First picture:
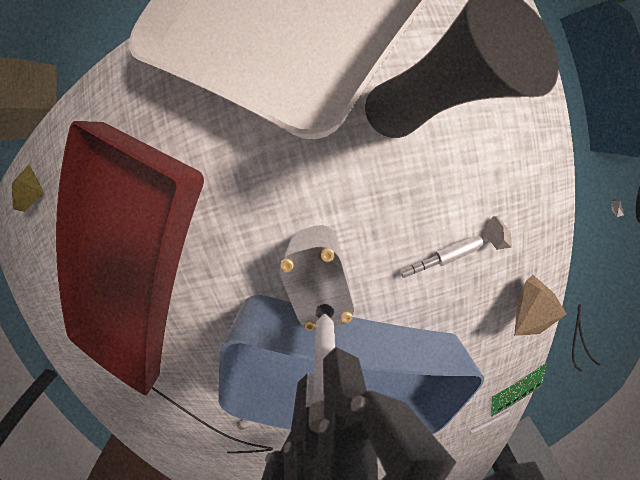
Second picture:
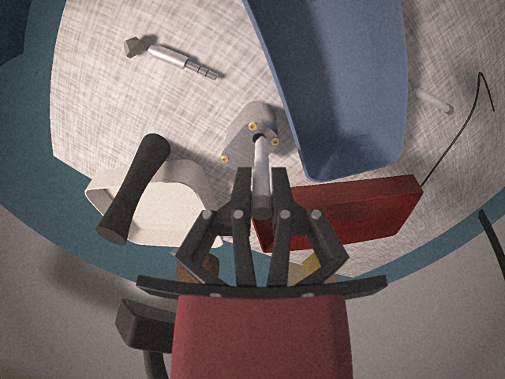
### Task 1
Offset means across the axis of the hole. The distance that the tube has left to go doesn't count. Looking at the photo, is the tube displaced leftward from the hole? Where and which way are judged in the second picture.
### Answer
No
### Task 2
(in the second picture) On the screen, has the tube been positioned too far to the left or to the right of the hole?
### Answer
It has been positioned too far to the right.
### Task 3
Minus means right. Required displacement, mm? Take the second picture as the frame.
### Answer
1.9 mm
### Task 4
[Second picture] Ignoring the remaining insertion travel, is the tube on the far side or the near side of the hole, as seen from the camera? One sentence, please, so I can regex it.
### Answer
It is on the near side.
